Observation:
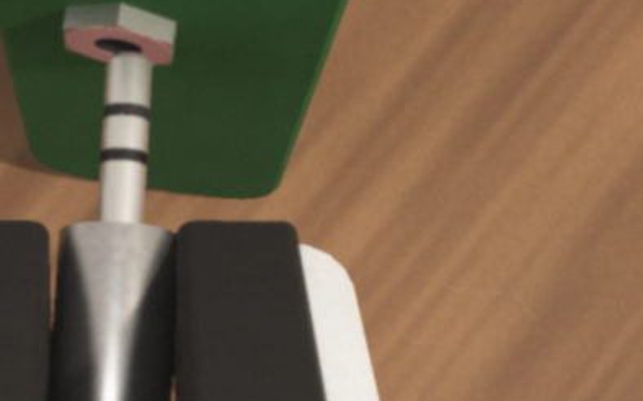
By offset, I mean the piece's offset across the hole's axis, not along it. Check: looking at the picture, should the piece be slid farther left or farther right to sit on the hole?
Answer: Farther left
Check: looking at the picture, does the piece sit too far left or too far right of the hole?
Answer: Too far right
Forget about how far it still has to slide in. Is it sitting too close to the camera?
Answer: Yes
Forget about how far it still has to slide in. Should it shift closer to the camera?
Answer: No
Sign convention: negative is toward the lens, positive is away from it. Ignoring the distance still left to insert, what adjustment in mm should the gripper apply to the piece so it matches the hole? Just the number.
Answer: 2.2
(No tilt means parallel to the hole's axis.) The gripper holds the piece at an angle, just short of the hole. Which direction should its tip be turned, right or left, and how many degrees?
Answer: Right, 5 degrees
